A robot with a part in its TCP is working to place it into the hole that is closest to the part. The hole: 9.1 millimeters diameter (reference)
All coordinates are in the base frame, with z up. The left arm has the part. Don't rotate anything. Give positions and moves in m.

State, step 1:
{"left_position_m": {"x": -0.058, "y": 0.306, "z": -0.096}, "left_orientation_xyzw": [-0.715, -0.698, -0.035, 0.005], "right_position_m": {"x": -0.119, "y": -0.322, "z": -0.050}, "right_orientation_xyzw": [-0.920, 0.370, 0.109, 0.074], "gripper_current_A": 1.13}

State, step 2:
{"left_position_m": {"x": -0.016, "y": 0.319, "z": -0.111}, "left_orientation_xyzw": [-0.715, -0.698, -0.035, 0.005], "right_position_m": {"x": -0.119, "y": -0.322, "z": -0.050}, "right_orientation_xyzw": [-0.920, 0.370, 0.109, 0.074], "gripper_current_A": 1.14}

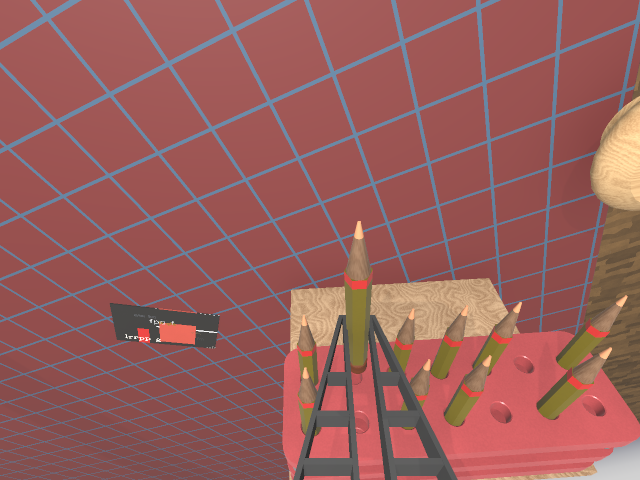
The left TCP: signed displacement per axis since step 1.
{"x": 0.042, "y": 0.013, "z": -0.015}
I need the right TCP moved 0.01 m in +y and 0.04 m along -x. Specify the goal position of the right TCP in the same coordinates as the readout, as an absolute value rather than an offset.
{"x": -0.159, "y": -0.312, "z": -0.050}
